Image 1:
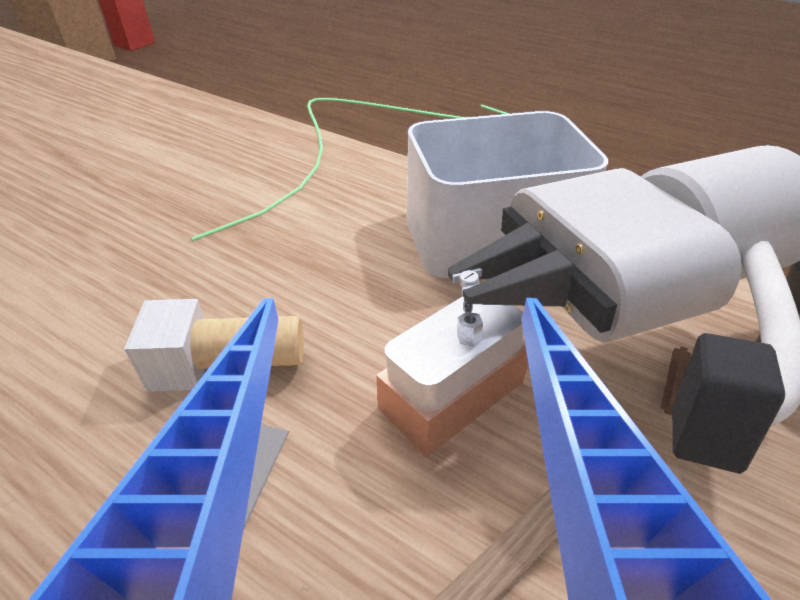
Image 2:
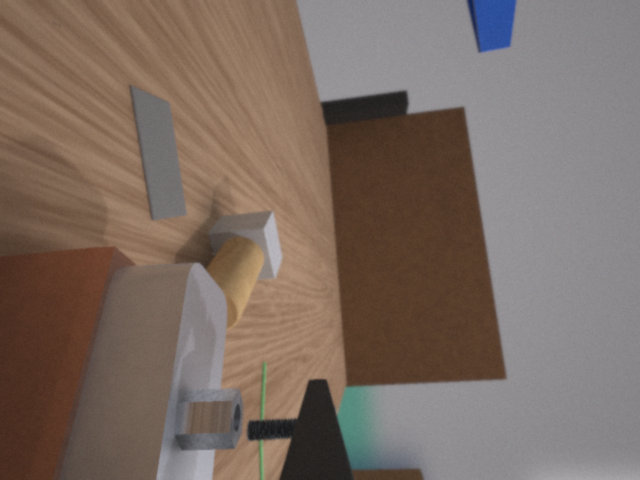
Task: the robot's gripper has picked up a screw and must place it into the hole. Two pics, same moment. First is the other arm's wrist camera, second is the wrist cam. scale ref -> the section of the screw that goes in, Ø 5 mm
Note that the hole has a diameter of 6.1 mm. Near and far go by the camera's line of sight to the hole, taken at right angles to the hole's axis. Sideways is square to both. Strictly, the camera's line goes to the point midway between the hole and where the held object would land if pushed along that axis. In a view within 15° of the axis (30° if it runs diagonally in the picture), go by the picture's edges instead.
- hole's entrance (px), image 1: (470, 319)
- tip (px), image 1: (467, 310)
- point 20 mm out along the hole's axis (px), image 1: (471, 288)
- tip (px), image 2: (248, 430)
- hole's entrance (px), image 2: (237, 417)
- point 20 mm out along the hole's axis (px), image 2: (320, 414)
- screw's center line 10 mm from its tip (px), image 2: (288, 428)
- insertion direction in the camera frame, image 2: [-1.00, 0.05, 0.03]
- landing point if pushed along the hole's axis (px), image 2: (240, 430)
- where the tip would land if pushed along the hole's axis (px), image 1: (467, 313)

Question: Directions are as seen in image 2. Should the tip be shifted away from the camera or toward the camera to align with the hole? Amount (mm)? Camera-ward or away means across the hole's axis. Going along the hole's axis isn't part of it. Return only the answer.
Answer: toward, 4.3 mm

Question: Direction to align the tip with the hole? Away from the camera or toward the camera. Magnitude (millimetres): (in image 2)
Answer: toward, 4.3 mm

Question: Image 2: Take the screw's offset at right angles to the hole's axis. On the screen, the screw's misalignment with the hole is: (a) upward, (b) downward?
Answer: (b) downward

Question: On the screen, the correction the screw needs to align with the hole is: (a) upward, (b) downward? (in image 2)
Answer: (a) upward

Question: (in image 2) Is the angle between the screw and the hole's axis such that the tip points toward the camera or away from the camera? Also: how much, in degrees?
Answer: away, 1°

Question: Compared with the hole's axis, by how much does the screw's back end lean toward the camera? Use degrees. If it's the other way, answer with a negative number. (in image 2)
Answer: 1
